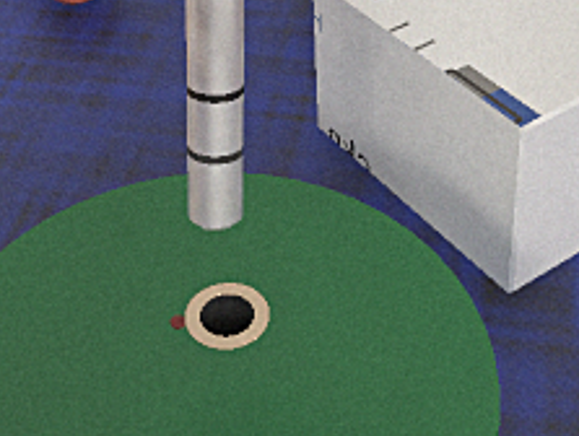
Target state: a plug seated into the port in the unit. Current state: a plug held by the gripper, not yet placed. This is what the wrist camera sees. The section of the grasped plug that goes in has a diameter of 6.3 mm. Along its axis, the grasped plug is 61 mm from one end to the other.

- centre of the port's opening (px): (227,315)
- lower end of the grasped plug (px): (215,220)
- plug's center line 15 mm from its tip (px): (215,103)
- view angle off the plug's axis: 59 degrees
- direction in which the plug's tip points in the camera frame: [0.00, 0.95, 0.32]
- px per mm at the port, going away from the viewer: 6.0
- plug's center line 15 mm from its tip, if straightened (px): (205,120)
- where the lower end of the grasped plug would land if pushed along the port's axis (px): (227,342)
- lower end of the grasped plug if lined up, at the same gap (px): (215,194)
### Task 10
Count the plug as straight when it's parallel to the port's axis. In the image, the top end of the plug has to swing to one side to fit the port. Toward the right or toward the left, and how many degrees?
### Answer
Toward the left, 5°
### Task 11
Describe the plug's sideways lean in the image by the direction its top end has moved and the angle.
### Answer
Right, 5°
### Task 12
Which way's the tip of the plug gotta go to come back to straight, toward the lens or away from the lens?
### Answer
Away
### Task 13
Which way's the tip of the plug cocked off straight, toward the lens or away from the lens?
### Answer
Toward
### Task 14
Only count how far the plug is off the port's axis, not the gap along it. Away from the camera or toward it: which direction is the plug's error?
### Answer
Toward the camera.
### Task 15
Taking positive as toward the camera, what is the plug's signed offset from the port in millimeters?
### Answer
+4.4 mm
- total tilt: 14 degrees
